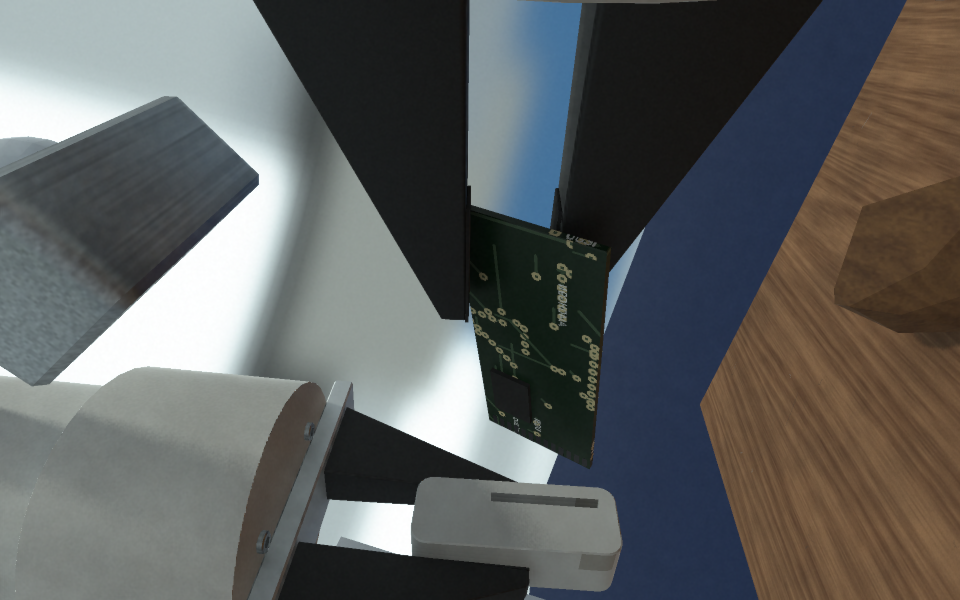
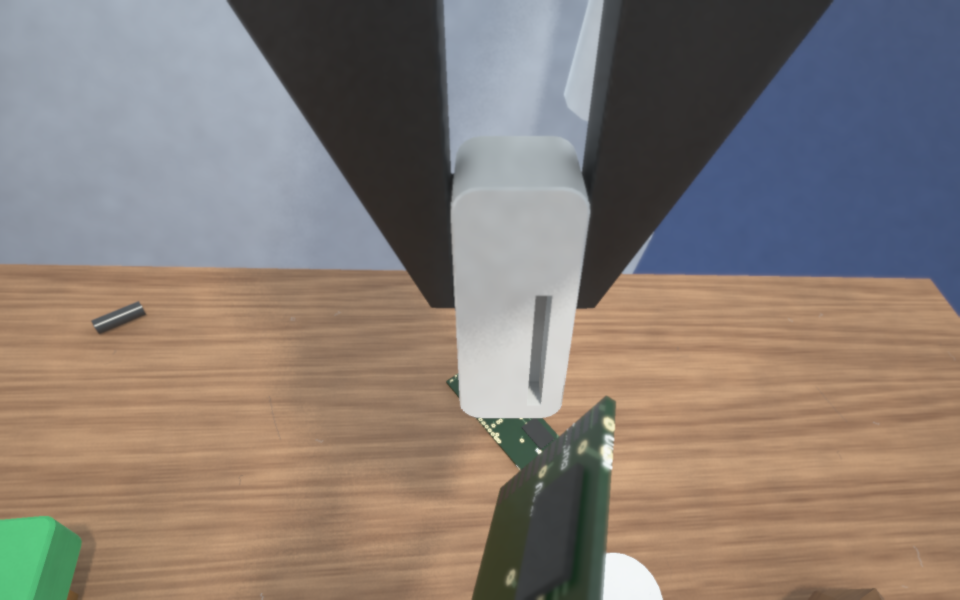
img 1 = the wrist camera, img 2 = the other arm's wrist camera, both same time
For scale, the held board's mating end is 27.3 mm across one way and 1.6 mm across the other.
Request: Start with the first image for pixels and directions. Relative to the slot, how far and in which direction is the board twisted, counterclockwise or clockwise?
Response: It's twisted 30° clockwise.
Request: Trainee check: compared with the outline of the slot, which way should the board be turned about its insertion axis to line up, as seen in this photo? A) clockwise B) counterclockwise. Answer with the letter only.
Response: B
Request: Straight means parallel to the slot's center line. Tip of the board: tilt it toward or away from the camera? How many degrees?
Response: Toward, 14°
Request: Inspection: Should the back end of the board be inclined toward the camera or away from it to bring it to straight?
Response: The back end should be inclined 14° away from the camera.
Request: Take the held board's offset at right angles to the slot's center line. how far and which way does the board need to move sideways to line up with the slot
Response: 4 mm right
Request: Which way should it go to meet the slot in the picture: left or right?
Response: Right
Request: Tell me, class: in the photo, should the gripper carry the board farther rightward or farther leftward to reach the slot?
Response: It should carry it farther rightward.
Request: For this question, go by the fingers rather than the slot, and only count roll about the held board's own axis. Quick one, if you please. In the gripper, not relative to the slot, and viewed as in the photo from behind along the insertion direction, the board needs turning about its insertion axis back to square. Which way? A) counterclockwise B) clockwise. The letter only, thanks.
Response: A
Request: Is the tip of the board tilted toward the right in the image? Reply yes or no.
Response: yes
